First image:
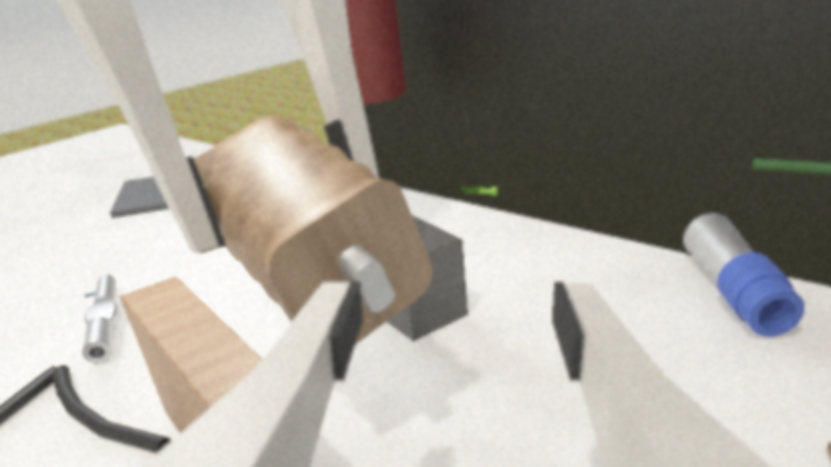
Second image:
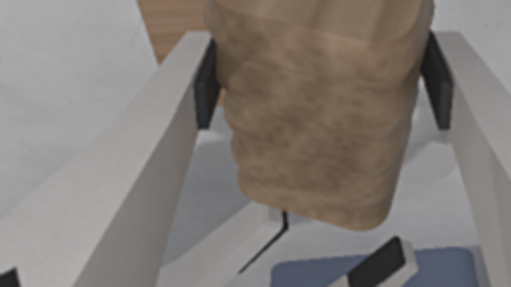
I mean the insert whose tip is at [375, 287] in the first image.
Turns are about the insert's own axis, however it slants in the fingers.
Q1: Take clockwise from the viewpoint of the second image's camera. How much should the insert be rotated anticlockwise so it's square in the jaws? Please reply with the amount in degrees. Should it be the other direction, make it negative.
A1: +17
